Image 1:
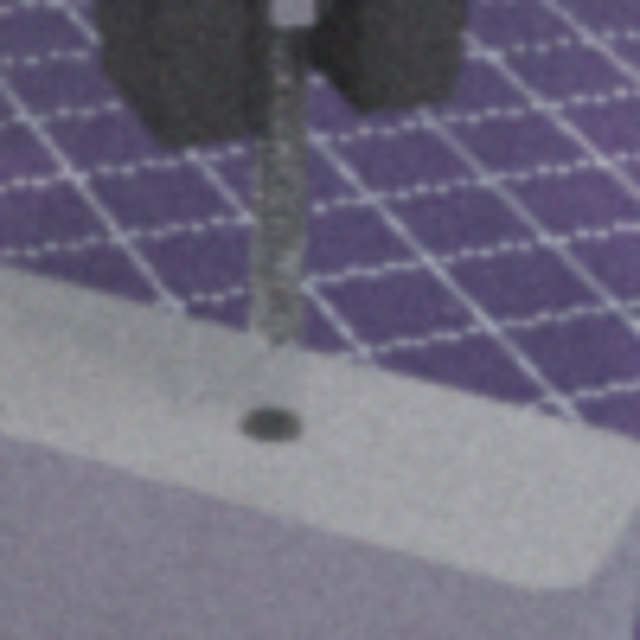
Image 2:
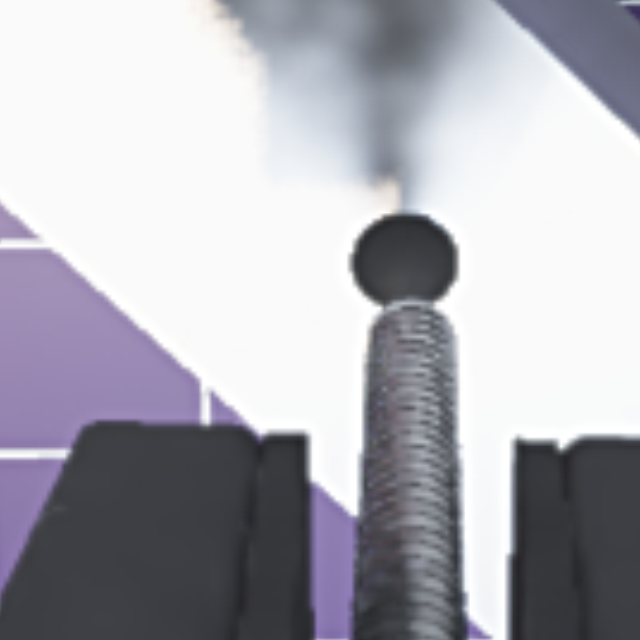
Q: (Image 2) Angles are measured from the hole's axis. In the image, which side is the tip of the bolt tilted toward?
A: Right
